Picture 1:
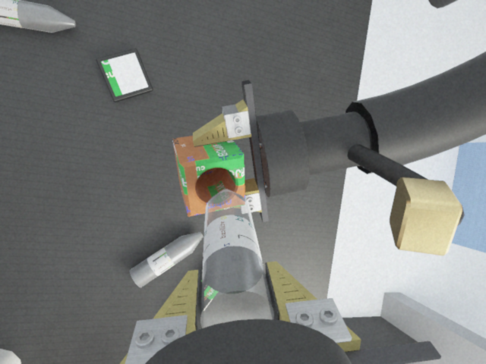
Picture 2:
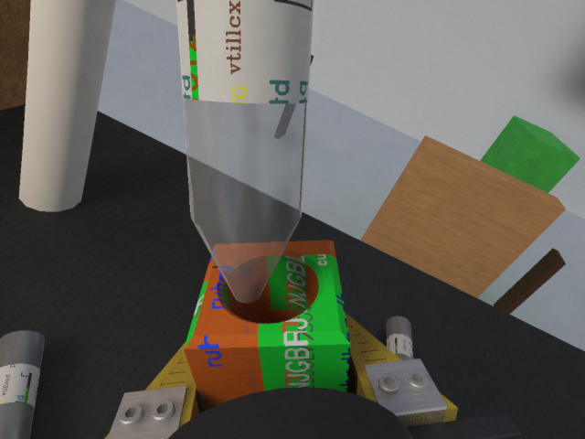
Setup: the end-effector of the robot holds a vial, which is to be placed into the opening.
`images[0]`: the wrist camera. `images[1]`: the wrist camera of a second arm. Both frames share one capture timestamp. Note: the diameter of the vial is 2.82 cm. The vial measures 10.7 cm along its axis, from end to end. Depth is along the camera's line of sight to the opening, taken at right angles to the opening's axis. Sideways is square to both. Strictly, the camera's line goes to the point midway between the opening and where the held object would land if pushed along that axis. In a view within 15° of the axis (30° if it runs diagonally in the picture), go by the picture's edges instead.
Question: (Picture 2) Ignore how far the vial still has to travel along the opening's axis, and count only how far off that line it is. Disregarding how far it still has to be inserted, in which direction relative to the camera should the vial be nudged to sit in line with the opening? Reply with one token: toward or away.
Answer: away
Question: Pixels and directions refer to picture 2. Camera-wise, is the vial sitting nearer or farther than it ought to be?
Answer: nearer
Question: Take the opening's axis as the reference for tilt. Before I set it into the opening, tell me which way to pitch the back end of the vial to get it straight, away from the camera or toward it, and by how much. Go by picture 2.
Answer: Toward the camera by 11°
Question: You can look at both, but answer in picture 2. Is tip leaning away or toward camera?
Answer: toward
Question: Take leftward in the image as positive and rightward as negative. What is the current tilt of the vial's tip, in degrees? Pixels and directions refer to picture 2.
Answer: 7°
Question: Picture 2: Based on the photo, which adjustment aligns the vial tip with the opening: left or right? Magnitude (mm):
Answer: right, 7.3 mm
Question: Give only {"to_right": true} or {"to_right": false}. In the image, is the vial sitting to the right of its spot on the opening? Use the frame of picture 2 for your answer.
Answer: {"to_right": false}
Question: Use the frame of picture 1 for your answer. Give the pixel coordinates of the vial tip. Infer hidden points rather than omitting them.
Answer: (226, 193)
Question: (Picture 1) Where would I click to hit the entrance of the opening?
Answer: (216, 187)
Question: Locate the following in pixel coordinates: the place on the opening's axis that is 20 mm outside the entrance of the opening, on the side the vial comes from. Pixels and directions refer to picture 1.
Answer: (223, 201)
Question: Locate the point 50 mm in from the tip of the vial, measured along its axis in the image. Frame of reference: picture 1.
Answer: (229, 233)
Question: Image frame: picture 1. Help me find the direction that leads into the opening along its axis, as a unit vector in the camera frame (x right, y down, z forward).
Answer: [-0.30, -0.46, 0.84]
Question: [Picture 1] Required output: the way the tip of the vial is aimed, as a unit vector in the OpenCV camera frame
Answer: [-0.09, -0.41, 0.91]
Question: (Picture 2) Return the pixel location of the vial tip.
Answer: (247, 295)
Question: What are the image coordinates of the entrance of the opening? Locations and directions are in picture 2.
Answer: (270, 281)
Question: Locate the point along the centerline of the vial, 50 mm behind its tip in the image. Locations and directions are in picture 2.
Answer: (246, 114)
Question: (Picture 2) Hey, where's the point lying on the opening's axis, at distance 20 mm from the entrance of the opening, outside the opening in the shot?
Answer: (265, 227)
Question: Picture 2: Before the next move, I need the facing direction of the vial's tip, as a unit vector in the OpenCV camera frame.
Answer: [-0.04, 0.93, 0.37]
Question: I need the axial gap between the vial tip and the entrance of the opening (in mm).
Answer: 0.9 mm
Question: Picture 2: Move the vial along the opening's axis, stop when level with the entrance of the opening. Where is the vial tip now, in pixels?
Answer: (247, 298)
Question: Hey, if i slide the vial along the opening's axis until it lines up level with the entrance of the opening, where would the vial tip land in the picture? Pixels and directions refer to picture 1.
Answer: (225, 193)
